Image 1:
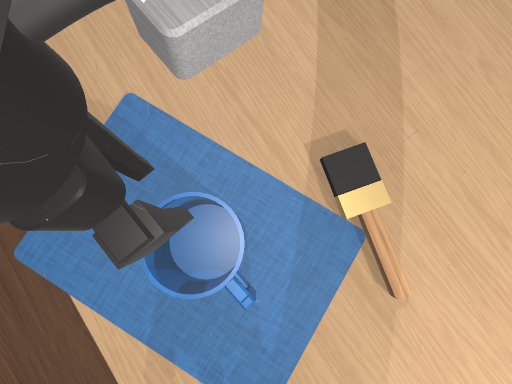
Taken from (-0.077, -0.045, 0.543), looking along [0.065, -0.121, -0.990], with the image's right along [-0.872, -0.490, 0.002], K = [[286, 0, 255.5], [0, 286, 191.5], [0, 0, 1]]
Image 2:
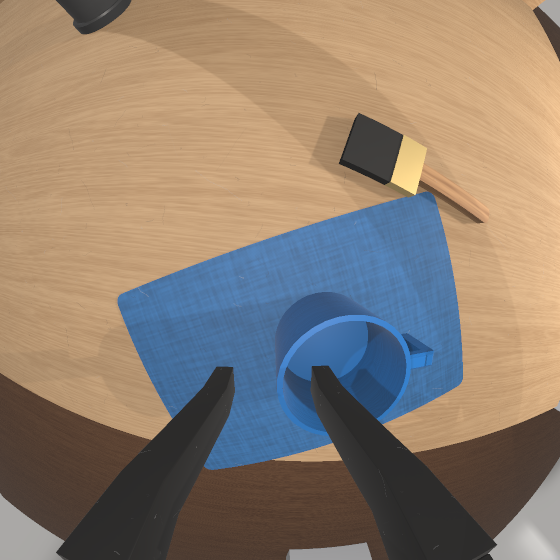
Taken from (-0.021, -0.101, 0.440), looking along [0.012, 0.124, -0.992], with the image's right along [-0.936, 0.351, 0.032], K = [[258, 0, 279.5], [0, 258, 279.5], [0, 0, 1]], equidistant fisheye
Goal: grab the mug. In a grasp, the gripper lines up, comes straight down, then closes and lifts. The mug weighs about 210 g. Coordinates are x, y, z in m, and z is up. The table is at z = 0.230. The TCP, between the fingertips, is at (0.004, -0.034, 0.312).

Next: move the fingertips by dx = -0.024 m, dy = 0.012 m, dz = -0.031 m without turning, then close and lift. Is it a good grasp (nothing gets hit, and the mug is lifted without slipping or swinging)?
No
